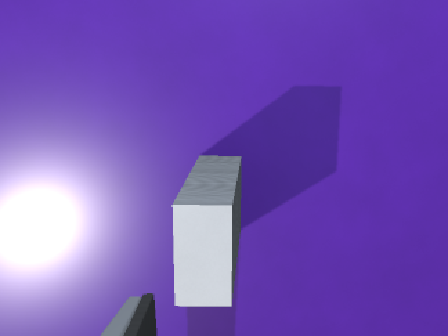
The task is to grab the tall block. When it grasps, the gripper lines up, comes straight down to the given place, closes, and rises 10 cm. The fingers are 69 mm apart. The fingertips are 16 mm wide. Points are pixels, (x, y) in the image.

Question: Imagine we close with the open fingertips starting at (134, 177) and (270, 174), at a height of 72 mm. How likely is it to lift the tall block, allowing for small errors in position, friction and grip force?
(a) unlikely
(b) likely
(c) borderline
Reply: c
